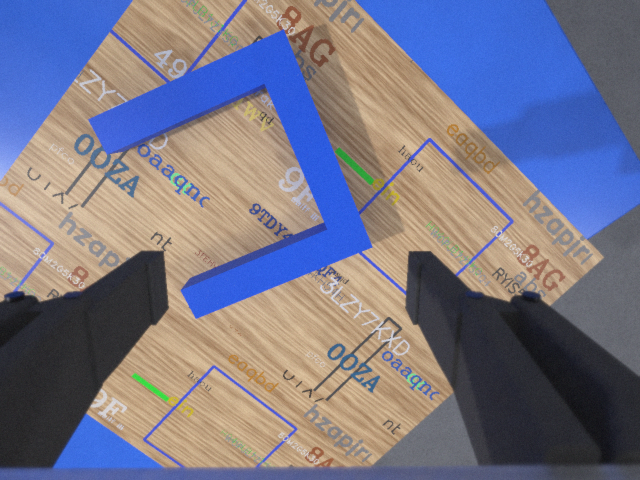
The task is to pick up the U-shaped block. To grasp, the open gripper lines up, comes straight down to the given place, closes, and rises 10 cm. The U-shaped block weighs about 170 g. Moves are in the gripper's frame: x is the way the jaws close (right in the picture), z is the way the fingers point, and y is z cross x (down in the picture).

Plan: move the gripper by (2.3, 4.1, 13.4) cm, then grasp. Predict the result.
A finger hits the U-shaped block on the way in.

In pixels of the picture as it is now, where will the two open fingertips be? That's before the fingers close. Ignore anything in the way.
(266, 268) and (398, 268)

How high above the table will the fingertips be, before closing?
1.1 cm

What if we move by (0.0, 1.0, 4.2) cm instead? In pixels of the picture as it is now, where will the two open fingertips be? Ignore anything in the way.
(196, 269) and (388, 269)

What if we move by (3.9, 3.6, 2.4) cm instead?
(276, 336) and (476, 336)
